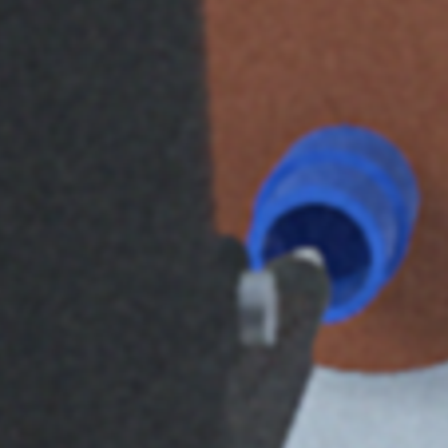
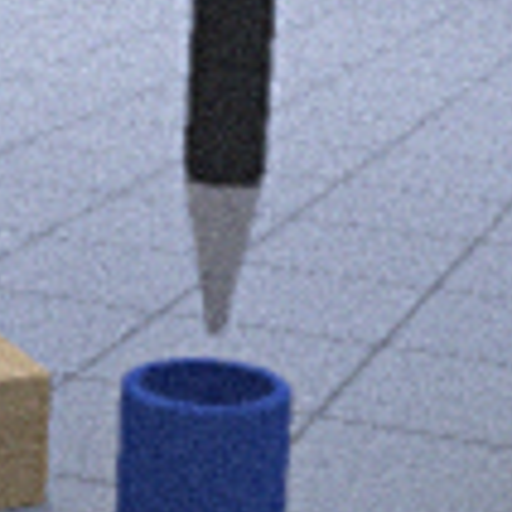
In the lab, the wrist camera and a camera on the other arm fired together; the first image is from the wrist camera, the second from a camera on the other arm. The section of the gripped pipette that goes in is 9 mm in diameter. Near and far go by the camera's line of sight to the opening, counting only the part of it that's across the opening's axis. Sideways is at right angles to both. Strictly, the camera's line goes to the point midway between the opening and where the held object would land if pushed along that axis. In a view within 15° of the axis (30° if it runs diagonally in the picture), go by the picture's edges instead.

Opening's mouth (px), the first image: (316, 257)
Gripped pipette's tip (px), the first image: (310, 255)
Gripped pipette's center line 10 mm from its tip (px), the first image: (301, 273)
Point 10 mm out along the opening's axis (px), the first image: (307, 274)
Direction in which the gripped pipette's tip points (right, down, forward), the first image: [0.00, -0.30, 0.95]
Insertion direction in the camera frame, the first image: [0.01, -0.30, 0.95]
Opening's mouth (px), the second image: (206, 383)
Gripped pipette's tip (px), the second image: (215, 333)
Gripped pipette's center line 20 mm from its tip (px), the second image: (224, 161)
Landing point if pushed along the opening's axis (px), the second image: (212, 379)
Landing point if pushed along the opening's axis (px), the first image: (315, 246)
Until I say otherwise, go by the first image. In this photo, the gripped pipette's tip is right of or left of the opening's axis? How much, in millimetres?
1 mm left
